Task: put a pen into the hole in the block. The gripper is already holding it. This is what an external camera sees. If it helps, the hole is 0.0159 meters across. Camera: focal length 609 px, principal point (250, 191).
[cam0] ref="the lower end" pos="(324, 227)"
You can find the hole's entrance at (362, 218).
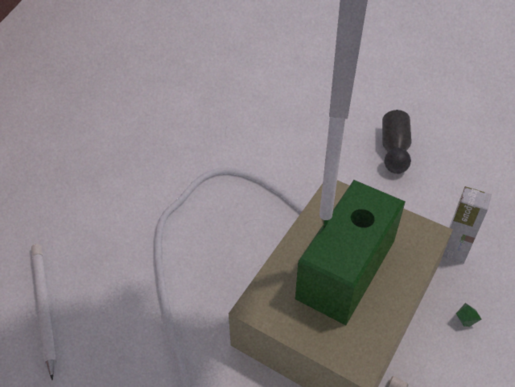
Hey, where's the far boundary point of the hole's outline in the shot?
(363, 209)

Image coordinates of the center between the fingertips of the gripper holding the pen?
(339, 109)

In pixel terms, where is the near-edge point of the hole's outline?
(361, 227)

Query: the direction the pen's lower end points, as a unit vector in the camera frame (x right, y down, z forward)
[0.03, 0.62, 0.79]

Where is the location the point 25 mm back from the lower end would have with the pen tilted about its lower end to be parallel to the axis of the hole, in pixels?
(327, 203)

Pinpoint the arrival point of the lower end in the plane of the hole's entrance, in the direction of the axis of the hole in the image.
(324, 227)

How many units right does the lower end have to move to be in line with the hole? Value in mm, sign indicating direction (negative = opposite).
+24

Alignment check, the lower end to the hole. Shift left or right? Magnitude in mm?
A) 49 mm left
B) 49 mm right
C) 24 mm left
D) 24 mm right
D

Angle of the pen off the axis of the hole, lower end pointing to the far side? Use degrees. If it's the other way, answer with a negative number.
+3

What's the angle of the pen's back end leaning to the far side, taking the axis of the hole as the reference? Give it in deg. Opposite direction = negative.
-3

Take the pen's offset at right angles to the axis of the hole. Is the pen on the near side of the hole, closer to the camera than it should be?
Yes

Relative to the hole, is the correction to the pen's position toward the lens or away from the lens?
Away from the lens
